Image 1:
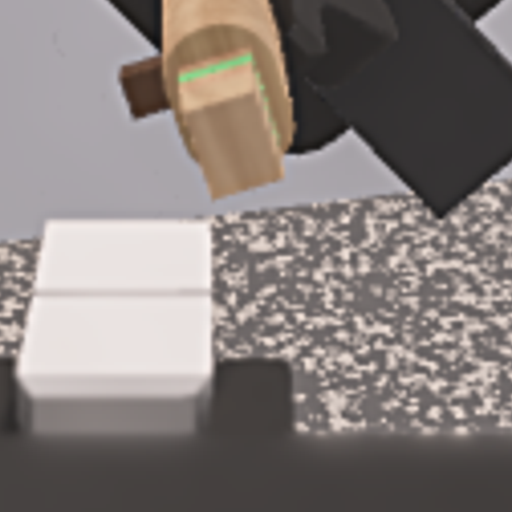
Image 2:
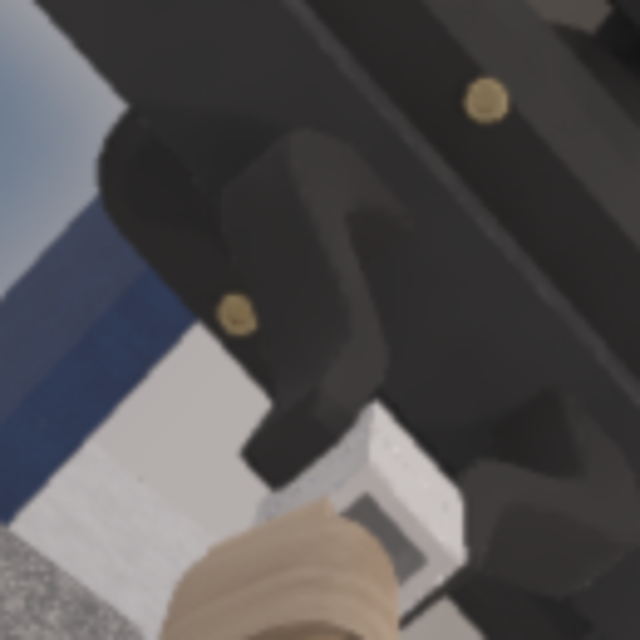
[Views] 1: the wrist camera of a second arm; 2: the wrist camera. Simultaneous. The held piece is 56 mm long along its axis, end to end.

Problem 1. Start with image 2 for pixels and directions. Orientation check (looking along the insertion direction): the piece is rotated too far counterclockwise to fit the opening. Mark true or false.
False
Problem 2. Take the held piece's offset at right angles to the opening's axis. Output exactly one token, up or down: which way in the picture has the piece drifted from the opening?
up
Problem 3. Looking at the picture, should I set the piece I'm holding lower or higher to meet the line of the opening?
lower
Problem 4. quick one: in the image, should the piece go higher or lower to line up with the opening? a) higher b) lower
b
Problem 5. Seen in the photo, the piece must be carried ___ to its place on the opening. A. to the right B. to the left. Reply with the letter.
A
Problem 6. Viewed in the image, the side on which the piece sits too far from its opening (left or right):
Left
